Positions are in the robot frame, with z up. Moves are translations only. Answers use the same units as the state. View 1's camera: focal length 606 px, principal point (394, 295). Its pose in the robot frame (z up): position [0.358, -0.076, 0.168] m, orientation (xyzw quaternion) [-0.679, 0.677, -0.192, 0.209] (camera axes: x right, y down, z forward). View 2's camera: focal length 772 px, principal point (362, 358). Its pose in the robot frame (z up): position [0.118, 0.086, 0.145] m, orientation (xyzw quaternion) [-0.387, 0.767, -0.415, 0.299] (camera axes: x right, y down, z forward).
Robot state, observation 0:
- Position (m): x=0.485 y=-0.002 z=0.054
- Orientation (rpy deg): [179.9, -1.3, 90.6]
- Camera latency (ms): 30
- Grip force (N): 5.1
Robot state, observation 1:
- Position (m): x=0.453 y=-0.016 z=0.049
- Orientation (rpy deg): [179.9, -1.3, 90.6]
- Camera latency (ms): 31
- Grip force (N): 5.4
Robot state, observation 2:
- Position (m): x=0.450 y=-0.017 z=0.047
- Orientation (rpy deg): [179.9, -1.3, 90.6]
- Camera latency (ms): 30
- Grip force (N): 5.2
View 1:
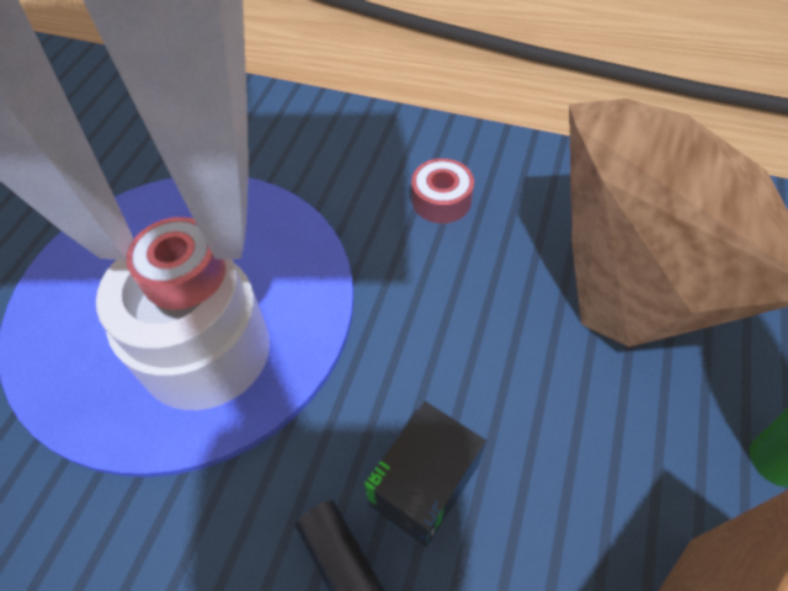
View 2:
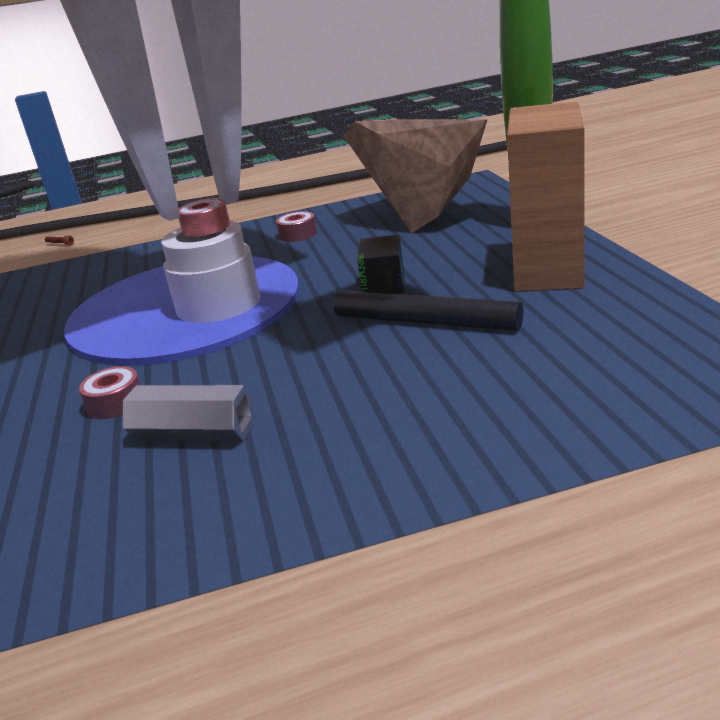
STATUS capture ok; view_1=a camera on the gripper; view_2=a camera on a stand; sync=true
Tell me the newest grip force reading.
5.2 N

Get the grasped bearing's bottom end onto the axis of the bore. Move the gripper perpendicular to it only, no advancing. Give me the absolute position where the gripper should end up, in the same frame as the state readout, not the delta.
x=0.447 y=-0.013 z=0.047
